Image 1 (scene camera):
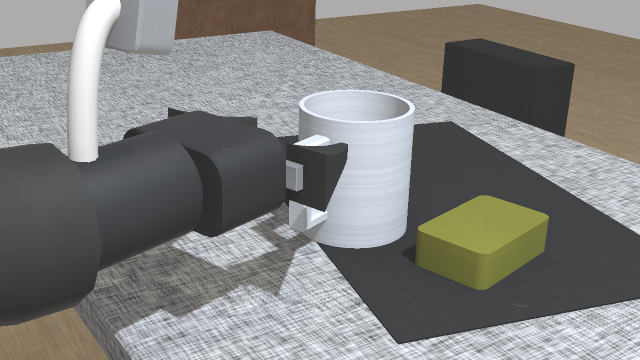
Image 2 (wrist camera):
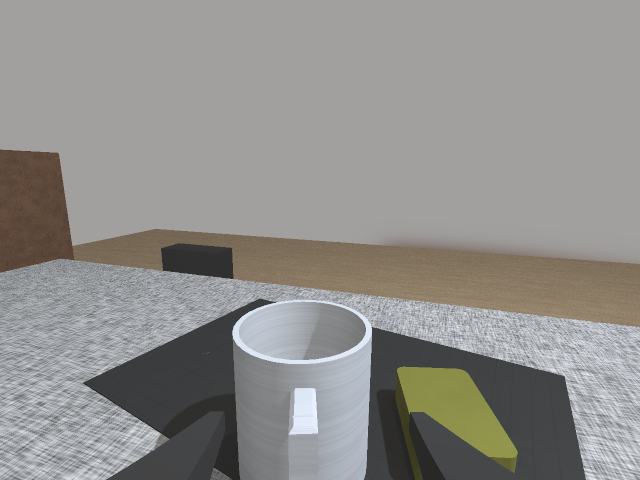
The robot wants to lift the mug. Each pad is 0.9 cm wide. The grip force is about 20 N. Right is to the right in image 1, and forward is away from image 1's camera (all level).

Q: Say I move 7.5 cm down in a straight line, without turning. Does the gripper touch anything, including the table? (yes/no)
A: yes
